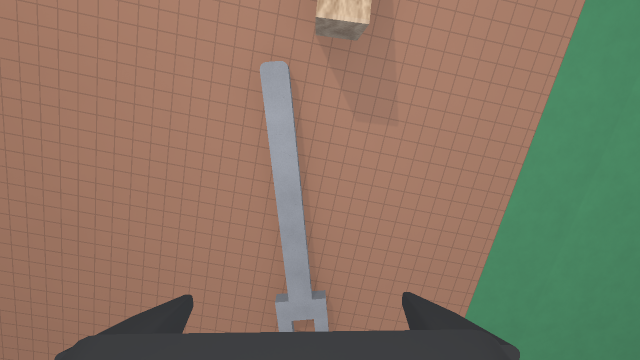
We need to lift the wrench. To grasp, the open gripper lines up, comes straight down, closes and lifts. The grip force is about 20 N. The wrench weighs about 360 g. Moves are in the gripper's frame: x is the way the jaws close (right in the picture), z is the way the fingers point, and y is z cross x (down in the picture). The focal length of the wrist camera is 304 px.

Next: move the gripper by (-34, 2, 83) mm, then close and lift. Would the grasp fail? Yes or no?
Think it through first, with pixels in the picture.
Open fingertips: (190, 230) and (324, 229)
Their height above the table: 5 mm
Way in: clear.
The fingers overlap it by 5 mm from their tips.
Width at the pads: 17 mm
Once gripped, the pads press on it head-on.
Weight: about 360 g
Center of mass: (293, 230), 1 mm horizontally from the middle of where it's gripped
The pads can hold that.
Answer: No

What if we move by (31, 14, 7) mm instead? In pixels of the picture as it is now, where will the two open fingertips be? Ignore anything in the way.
(262, 315) and (456, 313)

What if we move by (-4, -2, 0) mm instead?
(184, 296) and (394, 294)
